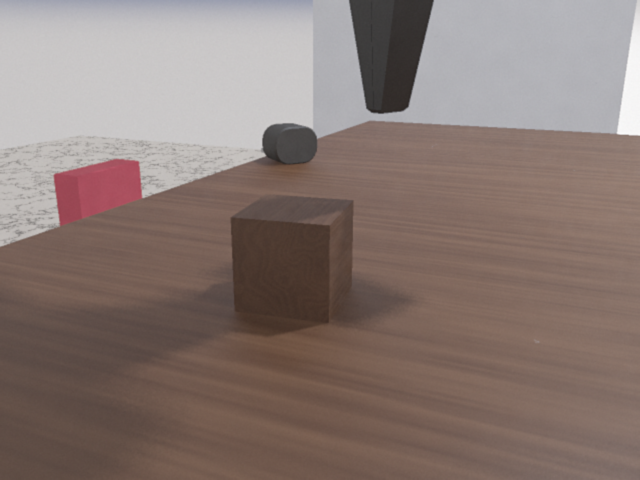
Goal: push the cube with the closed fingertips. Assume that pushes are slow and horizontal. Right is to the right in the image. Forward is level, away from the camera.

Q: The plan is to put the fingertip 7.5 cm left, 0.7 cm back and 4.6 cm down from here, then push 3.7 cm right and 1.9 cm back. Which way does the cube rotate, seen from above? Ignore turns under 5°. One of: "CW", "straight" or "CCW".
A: CCW
